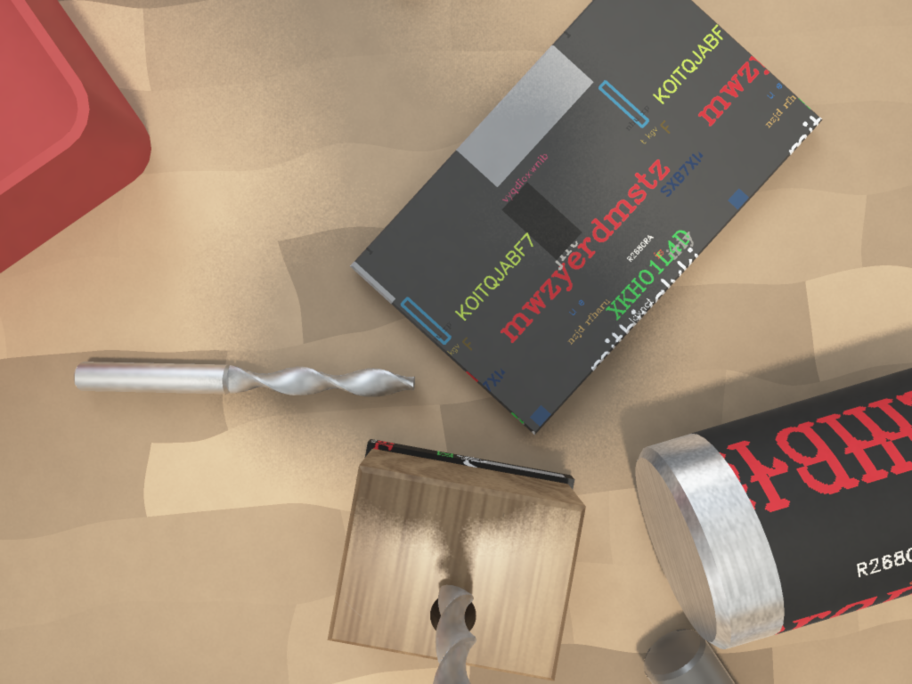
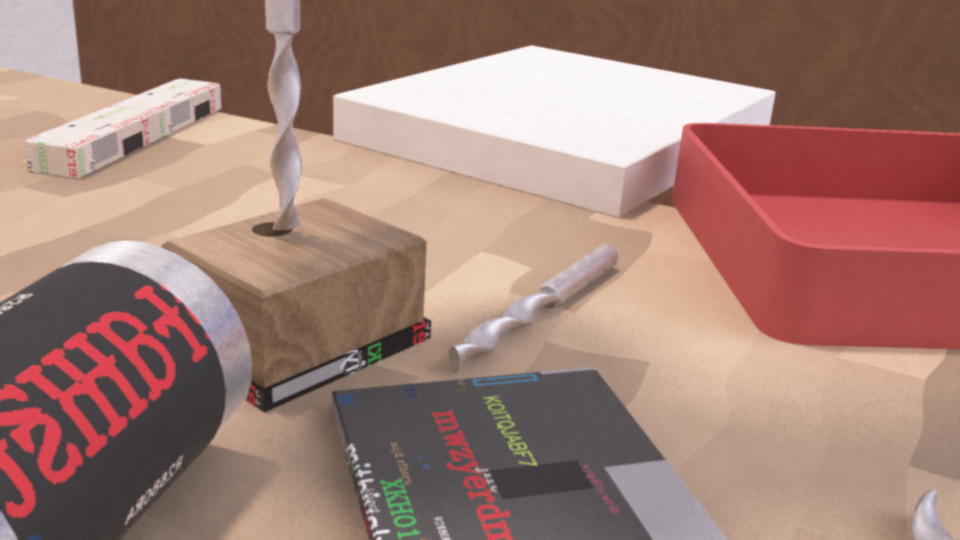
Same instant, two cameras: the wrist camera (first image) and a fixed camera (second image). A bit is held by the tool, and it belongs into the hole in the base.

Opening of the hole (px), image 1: (453, 615)
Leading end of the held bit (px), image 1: (456, 594)
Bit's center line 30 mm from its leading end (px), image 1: (456, 664)
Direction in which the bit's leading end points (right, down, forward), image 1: [0.00, 0.00, 1.00]
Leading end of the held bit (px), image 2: (287, 226)
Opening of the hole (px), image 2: (272, 229)
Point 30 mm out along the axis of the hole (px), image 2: (269, 112)
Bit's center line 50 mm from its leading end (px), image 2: (282, 21)
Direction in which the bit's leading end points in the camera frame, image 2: [-0.06, 0.91, 0.41]
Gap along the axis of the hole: 2.3 mm
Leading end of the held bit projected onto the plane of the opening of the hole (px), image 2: (287, 235)
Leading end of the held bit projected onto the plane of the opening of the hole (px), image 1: (456, 590)
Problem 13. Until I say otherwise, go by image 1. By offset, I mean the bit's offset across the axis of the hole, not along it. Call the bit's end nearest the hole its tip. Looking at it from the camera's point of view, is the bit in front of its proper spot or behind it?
front
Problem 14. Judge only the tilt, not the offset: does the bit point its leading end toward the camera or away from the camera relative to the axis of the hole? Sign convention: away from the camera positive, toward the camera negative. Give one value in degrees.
0
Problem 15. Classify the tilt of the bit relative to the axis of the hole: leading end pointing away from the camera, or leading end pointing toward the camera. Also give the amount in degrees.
0°
